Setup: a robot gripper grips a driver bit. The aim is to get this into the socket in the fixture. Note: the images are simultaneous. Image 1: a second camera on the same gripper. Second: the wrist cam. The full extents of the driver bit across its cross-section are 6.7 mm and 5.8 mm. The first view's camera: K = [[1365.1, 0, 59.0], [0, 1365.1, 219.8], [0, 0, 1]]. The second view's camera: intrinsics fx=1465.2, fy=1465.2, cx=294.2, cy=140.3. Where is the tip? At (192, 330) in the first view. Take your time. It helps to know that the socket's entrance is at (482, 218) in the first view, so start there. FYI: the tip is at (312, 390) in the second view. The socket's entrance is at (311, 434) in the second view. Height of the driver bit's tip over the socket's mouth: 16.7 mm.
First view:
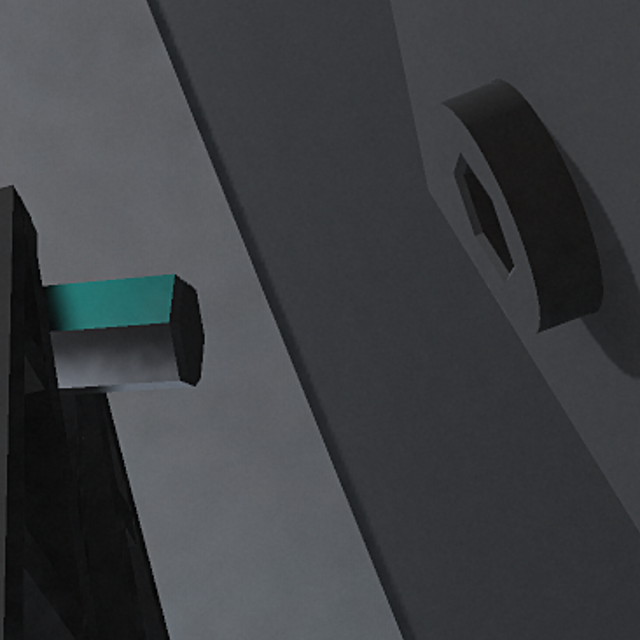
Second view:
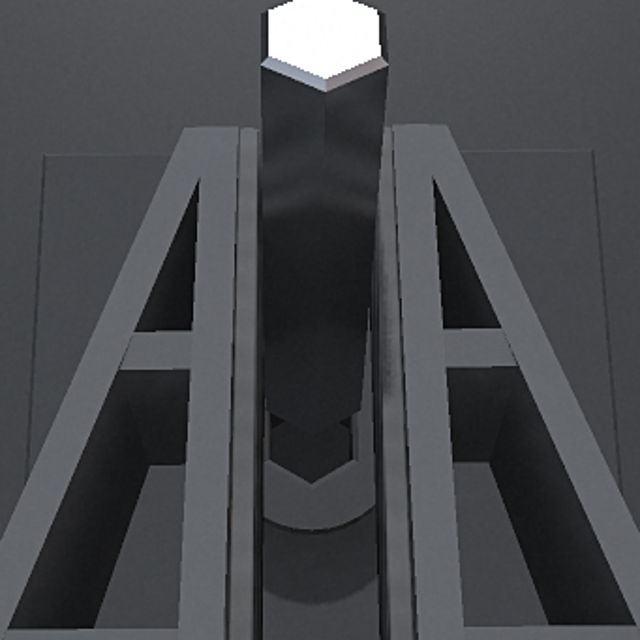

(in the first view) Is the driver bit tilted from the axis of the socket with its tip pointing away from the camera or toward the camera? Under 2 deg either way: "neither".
Toward

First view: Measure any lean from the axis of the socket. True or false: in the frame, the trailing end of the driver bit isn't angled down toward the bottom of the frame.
True

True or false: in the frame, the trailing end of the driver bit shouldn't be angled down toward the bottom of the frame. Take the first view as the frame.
False
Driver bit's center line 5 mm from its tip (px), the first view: (105, 337)
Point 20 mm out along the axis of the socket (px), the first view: (136, 351)
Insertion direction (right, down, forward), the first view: [0.93, -0.37, -0.08]
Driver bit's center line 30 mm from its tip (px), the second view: (323, 43)
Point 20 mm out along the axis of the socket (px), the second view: (312, 379)
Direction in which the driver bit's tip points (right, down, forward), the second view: [-0.01, 0.66, 0.75]
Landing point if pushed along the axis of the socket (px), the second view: (311, 434)
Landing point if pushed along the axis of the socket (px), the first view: (482, 218)

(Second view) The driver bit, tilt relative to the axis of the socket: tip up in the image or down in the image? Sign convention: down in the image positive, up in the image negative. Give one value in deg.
+20.7
